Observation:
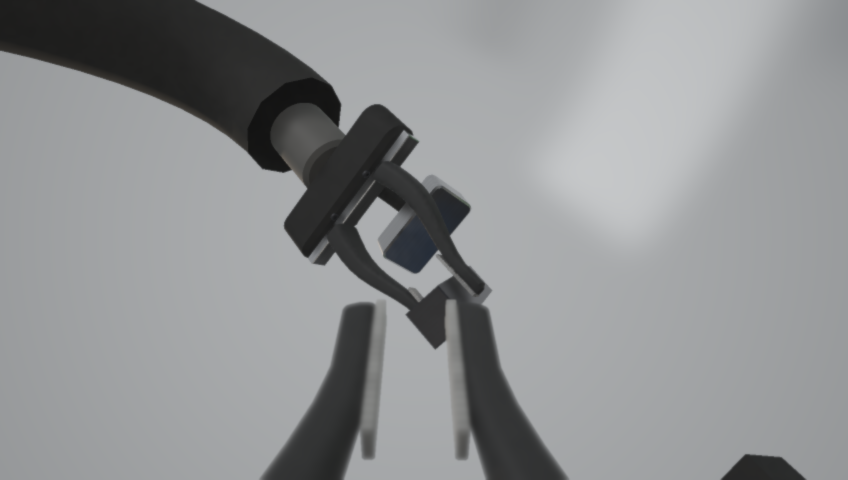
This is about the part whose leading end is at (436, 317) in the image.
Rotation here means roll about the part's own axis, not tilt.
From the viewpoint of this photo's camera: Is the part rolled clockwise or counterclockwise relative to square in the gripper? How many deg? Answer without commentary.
clockwise, 7°
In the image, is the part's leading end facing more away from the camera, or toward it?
toward
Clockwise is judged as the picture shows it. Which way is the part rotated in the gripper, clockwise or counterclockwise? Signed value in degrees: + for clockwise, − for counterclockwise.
7
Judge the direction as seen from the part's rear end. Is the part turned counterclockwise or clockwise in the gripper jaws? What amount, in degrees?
counterclockwise, 7°
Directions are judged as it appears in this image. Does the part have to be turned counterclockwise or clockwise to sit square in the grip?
counterclockwise
